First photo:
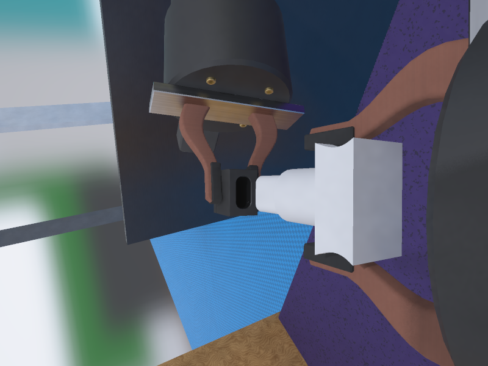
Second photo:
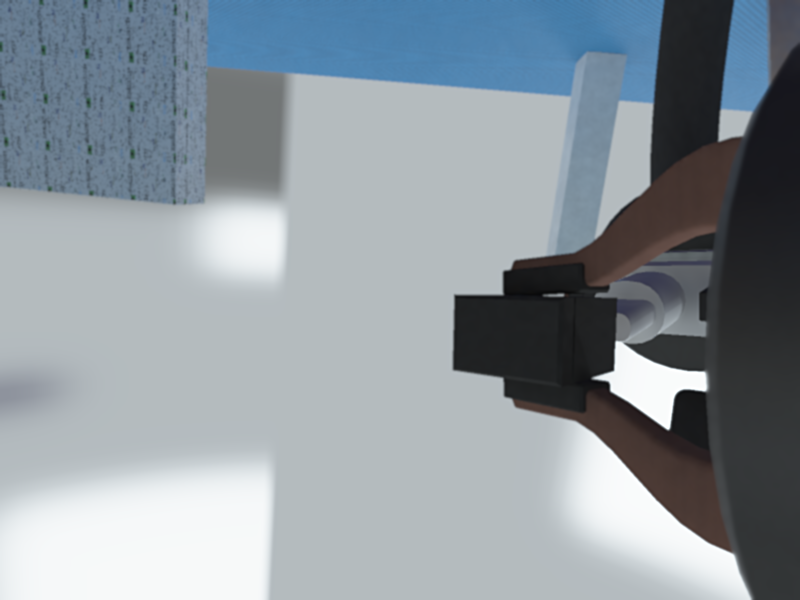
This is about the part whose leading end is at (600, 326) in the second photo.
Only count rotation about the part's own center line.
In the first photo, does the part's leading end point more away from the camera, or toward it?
away
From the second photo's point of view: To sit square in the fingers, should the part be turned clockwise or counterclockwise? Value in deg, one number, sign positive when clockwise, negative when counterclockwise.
0.0
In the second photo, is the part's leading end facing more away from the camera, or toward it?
toward
